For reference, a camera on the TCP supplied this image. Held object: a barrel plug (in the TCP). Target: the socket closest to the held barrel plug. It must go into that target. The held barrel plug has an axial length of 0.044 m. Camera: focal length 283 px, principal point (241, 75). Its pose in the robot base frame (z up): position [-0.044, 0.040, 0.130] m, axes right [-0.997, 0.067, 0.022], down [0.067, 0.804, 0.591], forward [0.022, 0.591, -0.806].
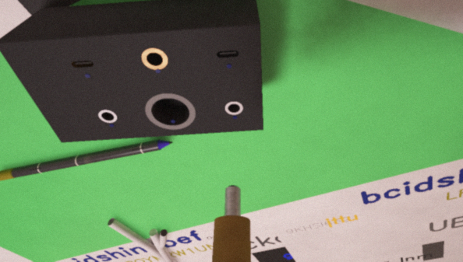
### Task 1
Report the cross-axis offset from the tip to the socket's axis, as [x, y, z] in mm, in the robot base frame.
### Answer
[-0.5, -1.9, 0.0]
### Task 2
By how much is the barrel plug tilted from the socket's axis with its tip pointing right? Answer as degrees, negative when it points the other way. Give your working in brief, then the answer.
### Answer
Tip at (233, 187)
20 mm back along its center line: (231, 252)
If it were straight, that would be at (232, 247)
The difference has a component of 1.2 px left
At about 3.29 px/mm, that's 1.2 / 3.29 = 0.4 mm
Its tail end leans asin(0.4 / 20) = 1° that way, so its tip points right
Answer: 1
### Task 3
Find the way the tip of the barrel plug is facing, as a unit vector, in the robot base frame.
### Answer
[-0.04, -0.20, -0.98]
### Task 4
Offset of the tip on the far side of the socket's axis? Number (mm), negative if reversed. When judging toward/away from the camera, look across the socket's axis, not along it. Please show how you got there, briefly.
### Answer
Tip at (233, 187), socket at (233, 108)
Gap along the axis ≈ 39.0 mm
Pushed straight in, it lands at (233, 111)
Its miss has a component of 3.1 px away from the camera
Scale that way ≈ 1.58 px/mm
Offset = 3.1 / 1.58 = 2.0 mm
Answer: 2.0
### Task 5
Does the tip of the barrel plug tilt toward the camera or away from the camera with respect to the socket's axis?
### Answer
Toward
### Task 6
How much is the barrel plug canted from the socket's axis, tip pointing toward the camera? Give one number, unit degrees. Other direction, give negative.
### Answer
12
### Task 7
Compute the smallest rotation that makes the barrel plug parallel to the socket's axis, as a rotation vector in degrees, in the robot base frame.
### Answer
[12, -2, 0]
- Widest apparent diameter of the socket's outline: 12 px
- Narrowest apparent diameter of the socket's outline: 9 px
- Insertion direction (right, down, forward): [-0.02, -0.59, 0.81]
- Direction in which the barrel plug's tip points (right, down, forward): [0.00, -0.74, 0.67]
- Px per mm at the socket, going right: 2.2
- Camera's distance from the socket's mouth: 13.2 cm
